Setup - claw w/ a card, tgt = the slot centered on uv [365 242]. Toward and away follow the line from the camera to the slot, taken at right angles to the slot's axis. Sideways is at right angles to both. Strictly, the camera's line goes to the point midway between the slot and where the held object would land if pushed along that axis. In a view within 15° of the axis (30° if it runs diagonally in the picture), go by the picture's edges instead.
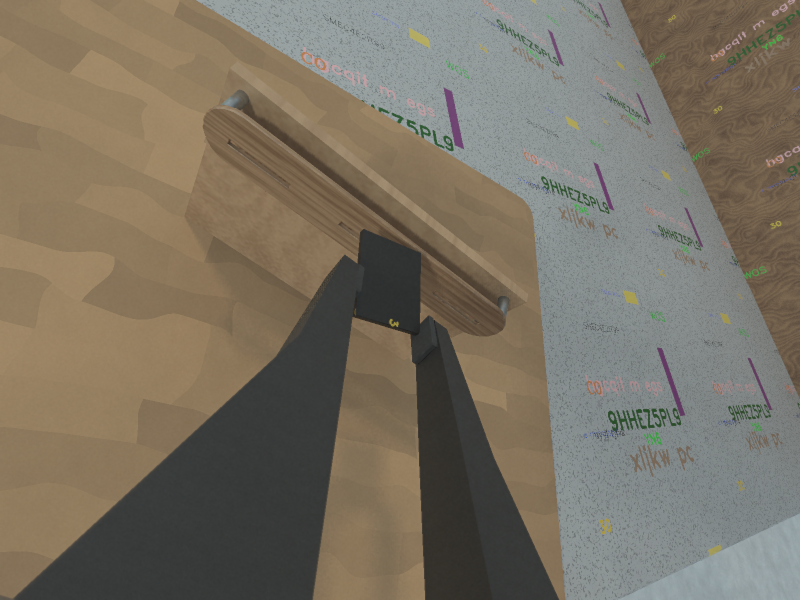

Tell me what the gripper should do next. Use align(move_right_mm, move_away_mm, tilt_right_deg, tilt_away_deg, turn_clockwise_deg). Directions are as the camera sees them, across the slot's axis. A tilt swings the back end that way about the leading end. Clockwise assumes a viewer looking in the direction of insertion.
align(-8.3, 15.2, -19, -4, -1)
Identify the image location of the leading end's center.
(391,242)
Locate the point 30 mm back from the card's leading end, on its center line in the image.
(387,320)
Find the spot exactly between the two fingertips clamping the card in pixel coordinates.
(388,301)
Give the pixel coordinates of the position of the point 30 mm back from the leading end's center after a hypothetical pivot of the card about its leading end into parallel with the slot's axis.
(360,307)
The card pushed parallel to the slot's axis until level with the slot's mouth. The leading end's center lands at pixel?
(398,228)
